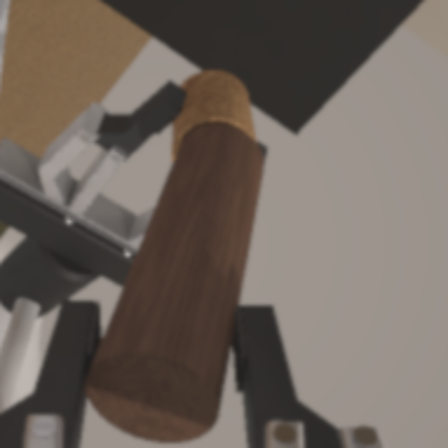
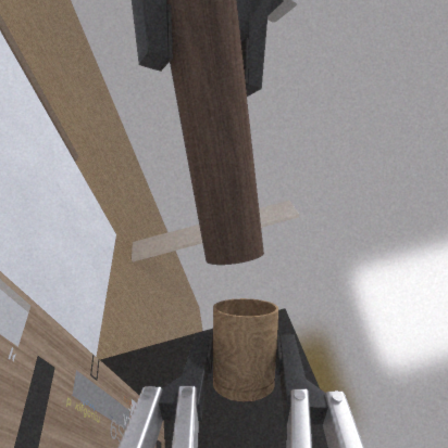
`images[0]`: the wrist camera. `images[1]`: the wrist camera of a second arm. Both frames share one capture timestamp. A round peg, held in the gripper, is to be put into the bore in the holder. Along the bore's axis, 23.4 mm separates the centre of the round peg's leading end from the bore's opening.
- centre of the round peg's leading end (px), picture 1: (219, 164)
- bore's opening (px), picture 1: (214, 156)
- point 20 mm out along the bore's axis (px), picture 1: (217, 186)
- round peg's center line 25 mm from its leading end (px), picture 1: (207, 206)
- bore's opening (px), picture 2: (245, 306)
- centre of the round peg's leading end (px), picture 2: (234, 256)
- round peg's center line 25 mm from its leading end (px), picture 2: (227, 205)
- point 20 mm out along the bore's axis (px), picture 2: (246, 266)
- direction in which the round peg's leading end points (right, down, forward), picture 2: [0.13, 0.93, 0.36]
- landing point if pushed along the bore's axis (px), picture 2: (234, 301)
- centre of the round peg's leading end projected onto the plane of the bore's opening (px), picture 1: (217, 130)
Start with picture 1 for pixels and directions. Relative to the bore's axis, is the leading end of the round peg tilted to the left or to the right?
right
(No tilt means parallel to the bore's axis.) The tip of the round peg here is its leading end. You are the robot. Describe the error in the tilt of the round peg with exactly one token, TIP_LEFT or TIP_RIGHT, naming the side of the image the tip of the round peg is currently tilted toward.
TIP_RIGHT
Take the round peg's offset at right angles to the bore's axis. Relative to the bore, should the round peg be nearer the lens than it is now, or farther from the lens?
Farther
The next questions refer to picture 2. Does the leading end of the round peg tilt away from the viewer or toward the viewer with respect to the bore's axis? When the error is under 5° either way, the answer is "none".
away
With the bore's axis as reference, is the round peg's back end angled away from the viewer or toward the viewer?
toward
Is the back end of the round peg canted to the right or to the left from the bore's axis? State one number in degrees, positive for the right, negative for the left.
-9
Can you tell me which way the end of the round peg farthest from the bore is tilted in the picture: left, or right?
Left
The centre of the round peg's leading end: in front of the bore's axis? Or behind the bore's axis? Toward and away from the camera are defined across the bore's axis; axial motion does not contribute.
behind
